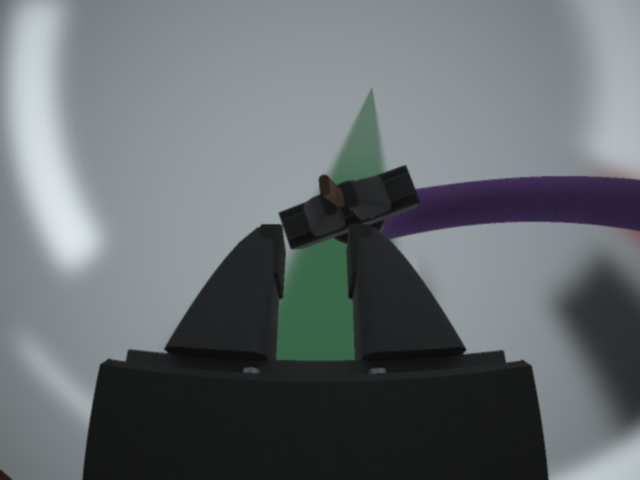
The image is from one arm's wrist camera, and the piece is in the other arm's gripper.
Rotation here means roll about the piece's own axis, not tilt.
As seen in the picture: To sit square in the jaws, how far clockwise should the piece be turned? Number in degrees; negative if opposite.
-15
